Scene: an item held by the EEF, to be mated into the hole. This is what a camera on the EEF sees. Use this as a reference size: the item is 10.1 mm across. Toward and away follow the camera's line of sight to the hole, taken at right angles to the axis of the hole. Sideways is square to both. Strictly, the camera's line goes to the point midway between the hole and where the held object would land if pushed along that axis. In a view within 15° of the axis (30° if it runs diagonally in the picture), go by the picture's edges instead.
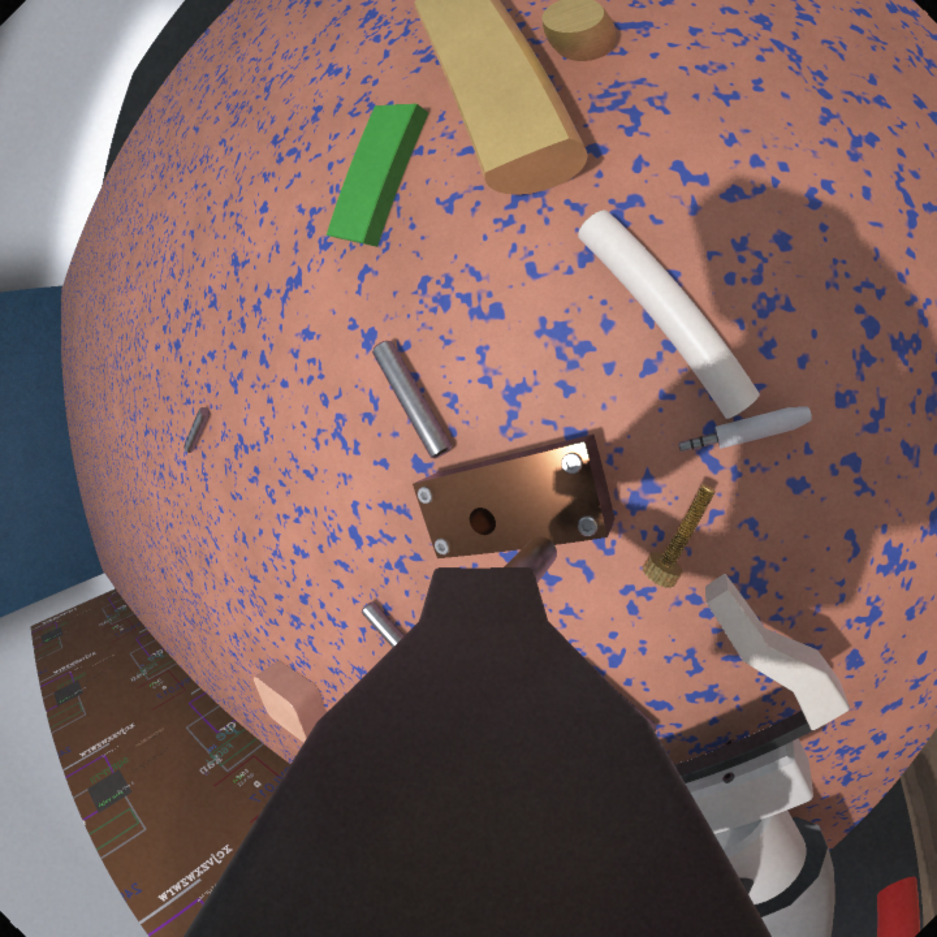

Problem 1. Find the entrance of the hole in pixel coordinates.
[482, 521]
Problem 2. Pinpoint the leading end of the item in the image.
[543, 550]
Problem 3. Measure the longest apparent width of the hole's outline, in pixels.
29 px
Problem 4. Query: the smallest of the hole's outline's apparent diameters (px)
24 px
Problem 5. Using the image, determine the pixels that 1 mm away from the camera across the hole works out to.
2.2
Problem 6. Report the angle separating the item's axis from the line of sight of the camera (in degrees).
30°
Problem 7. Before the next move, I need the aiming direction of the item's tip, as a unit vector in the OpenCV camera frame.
[0.49, -0.21, 0.85]
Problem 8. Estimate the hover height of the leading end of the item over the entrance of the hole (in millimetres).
14.3 mm
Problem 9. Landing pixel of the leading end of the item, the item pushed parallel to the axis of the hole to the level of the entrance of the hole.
[555, 533]
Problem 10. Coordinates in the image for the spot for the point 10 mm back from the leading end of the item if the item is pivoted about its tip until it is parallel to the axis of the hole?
[532, 563]
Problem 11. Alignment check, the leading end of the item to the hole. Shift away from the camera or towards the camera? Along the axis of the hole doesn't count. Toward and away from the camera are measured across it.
Away
